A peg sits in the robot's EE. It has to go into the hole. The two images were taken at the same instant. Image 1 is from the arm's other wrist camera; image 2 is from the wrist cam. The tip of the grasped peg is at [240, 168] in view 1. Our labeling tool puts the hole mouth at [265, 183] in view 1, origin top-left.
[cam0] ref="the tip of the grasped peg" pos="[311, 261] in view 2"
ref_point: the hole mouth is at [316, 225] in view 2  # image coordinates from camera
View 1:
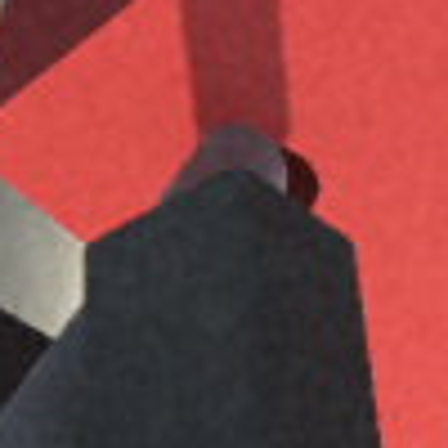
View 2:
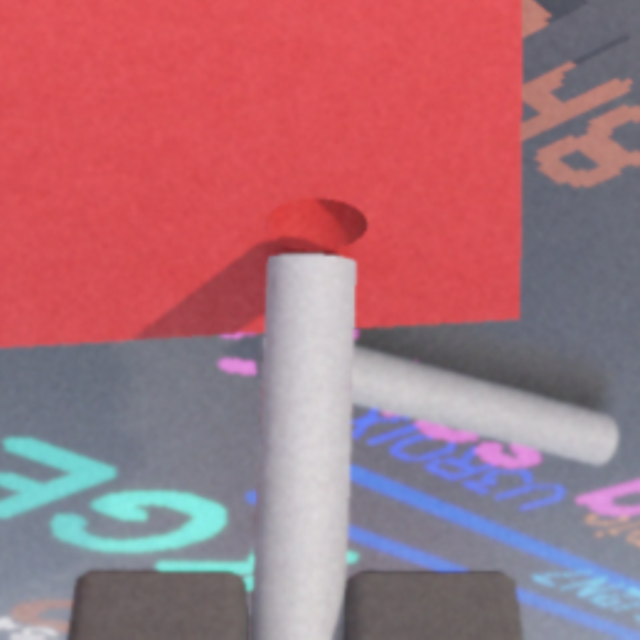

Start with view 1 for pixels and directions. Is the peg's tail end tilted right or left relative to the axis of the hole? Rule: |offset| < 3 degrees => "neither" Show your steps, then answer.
Leading end at [240, 168]
20 mm back along its center line: [131, 334]
If it were straight, that would be at [203, 446]
The difference has a component of 84.7 px left
At about 19.25 px/mm, that's 84.7 / 19.25 = 4.4 mm
Its tail end leans asin(4.4 / 20) = 13° that way, so its leading end points right
Final answer: Left

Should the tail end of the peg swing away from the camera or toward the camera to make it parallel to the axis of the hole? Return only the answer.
Away

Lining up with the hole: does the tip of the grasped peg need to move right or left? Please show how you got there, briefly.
Leading end at [240, 168], hole at [265, 183]
Gap along the axis ≈ 1.2 mm
Pushed straight in, it lands at [242, 154]
Its miss has a component of 26.4 px left
Scale that way ≈ 15.8 px/mm
Offset = 26.4 / 15.8 = 1.7 mm
Final answer: Right

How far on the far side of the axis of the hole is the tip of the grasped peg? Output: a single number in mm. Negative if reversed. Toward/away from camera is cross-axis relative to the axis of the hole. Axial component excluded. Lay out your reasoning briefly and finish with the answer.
View 1: leading end at [240, 168], hole at [265, 183]
View 2: leading end at [311, 261], hole at [316, 225]
Let g be the gap along the axis, d the offset away from view 1's camera, and s the offset to the right in view 1
s ≈ -1.7 mm
In view 1 it looks -0.6 mm out along the axis: 0.7 g + 0.71 d + 0.01 s = -0.6
In view 2 it looks 2.4 mm out along the axis: 0.86 g - 0.36 d - 0.36 s = 2.4
Solving: g = 1.2 mm, d = -2.0 mm
Final answer: -2.0

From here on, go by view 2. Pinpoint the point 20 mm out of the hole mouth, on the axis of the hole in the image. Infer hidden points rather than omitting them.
[318, 528]

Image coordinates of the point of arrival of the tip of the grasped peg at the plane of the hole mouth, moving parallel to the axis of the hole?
[311, 245]

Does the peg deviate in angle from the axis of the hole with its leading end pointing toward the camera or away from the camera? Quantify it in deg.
Toward, 21 degrees

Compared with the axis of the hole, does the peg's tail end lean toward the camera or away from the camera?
Away
